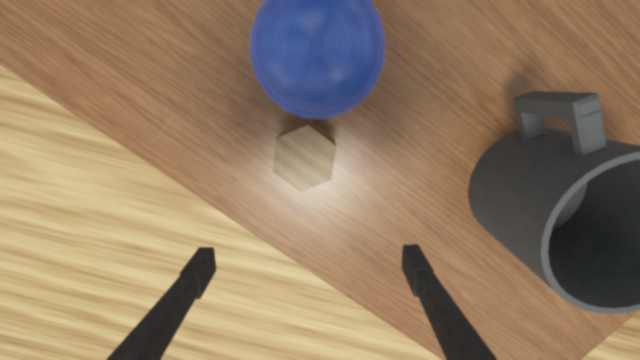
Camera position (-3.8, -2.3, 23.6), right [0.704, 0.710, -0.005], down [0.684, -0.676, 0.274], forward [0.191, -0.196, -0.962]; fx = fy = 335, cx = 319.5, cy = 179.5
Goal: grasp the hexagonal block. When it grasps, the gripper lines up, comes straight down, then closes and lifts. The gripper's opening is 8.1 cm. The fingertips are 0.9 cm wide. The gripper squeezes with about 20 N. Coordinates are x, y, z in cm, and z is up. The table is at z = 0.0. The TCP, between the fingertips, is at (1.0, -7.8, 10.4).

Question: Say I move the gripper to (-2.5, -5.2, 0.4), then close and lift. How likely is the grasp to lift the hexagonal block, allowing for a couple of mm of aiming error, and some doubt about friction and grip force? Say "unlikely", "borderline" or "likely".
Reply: borderline
